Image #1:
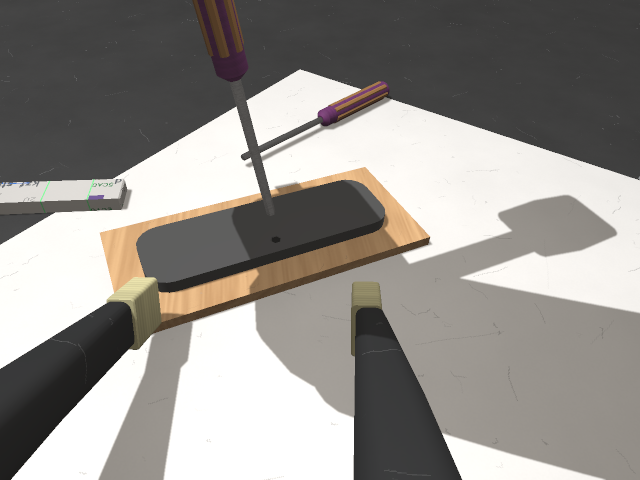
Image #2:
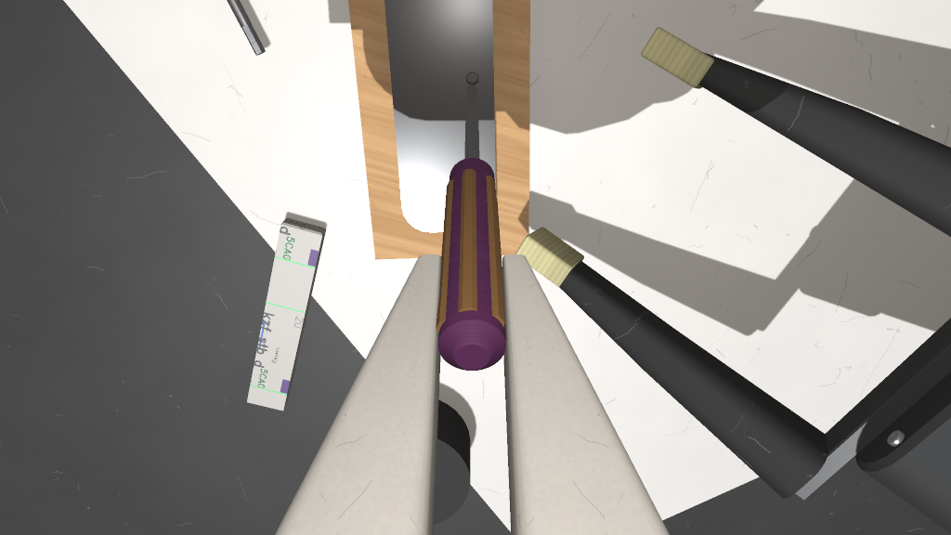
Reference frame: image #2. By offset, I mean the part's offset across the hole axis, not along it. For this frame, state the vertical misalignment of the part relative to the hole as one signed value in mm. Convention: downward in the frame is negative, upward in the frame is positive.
-2 mm
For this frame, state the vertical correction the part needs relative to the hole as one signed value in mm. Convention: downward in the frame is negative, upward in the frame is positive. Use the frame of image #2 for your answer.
+2 mm
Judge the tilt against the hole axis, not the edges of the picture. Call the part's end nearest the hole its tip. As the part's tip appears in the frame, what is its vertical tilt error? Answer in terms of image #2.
Tip tilted up
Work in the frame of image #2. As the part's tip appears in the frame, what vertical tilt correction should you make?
Tip tilted down
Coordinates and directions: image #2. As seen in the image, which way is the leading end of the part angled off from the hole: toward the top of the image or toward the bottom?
top
